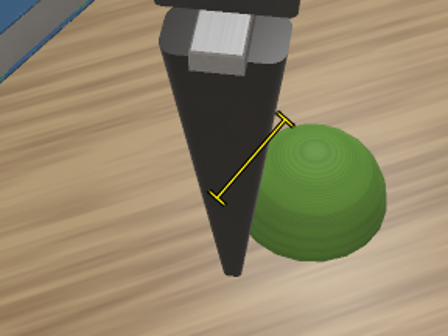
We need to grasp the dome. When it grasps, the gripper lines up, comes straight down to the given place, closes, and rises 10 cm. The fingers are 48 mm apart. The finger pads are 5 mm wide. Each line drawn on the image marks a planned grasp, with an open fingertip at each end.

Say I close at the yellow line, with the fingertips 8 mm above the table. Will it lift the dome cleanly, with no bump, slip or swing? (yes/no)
no
